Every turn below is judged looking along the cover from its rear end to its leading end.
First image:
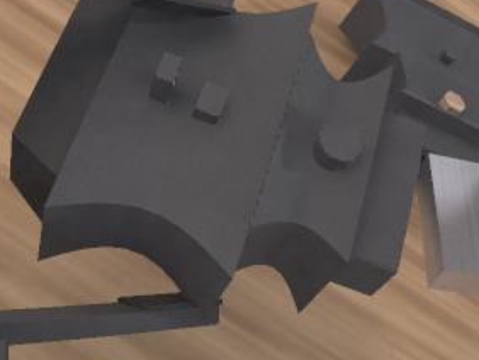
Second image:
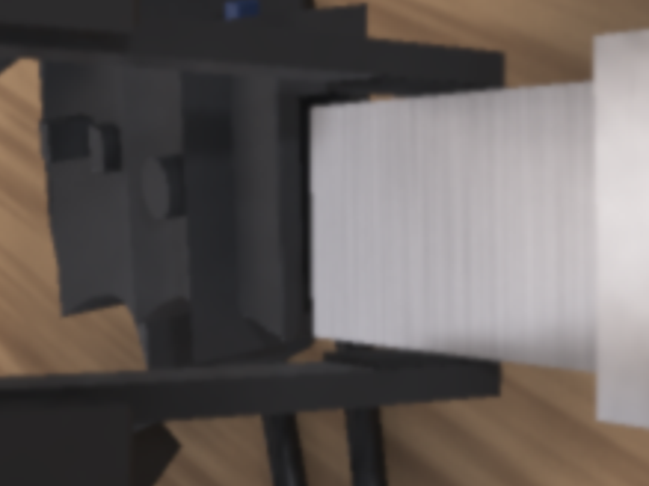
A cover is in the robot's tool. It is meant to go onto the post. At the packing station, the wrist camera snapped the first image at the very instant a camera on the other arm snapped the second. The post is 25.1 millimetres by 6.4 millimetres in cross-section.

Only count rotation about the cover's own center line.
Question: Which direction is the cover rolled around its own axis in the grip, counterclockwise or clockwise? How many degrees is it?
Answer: counterclockwise, 30°
